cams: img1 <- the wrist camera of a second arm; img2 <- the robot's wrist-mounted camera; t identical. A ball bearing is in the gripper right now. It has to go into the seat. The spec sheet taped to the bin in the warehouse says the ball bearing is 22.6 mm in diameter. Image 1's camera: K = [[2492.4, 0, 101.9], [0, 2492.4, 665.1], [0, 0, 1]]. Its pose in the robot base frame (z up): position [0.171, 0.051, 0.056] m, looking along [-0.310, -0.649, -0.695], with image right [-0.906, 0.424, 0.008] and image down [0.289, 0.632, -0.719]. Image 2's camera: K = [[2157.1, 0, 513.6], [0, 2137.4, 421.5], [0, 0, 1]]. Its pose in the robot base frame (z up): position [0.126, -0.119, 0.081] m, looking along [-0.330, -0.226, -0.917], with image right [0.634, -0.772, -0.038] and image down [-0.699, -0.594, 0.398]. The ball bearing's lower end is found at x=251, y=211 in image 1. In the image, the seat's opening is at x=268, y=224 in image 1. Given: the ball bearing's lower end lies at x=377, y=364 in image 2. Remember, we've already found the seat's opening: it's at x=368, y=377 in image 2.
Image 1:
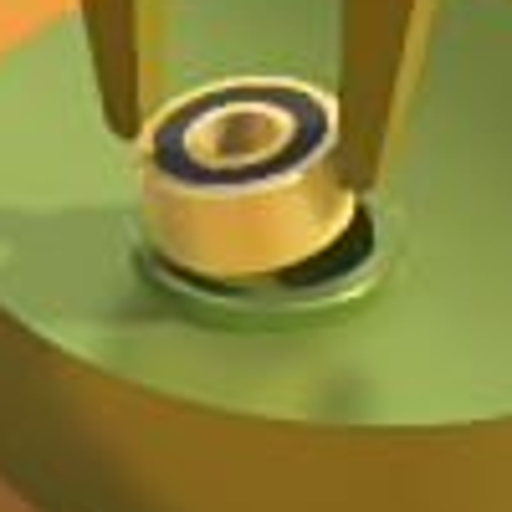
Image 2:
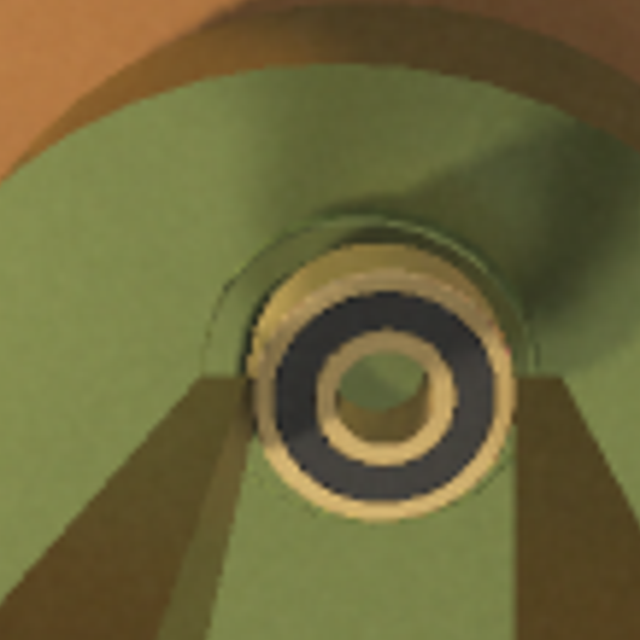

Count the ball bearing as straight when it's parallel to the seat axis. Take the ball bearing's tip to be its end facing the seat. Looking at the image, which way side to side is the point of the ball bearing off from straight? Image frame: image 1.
Right
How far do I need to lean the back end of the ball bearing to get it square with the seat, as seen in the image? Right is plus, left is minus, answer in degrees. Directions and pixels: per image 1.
11°
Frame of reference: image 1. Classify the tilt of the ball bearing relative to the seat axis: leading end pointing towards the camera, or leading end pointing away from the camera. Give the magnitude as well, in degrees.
Away, 1 degree
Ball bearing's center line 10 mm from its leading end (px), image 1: x=238, y=133
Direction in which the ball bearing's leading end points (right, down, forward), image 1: [0.18, 0.71, 0.69]
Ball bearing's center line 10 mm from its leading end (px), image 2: x=385, y=399
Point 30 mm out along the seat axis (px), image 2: x=330, y=521
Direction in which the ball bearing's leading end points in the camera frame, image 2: [-0.13, -0.32, 0.94]
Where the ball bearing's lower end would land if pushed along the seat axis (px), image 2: x=380, y=353
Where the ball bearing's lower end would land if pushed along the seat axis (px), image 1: x=249, y=233
